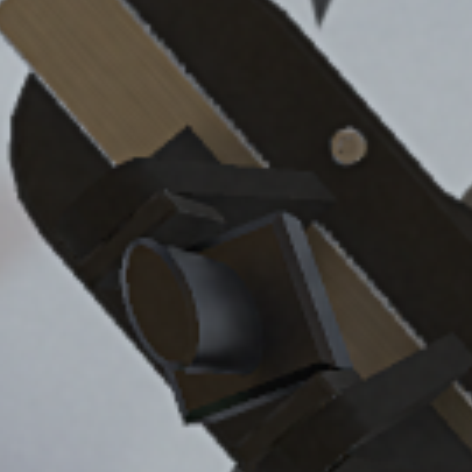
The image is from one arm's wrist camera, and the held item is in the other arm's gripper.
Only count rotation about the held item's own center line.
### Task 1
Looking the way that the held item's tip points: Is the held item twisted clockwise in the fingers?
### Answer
No
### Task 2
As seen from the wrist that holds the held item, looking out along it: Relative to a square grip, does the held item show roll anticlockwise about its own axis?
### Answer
Yes
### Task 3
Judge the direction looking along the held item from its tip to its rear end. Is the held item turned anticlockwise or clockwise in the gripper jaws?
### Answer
Clockwise
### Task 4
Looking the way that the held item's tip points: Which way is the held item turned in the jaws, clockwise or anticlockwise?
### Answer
Anticlockwise
